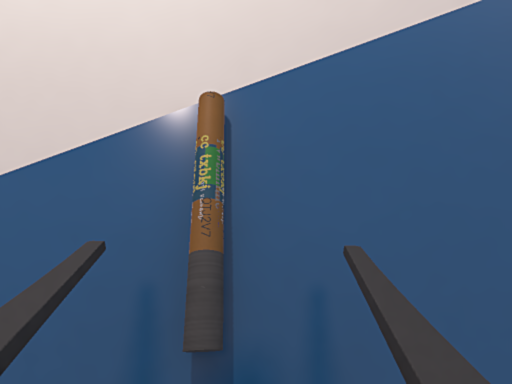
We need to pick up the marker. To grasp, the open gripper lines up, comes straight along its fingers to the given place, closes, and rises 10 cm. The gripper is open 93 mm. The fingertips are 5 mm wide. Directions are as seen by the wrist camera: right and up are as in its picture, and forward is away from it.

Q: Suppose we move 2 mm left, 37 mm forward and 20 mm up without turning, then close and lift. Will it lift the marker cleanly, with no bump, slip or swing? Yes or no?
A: Yes

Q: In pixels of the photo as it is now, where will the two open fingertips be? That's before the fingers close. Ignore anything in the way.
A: (136, 192) and (318, 196)
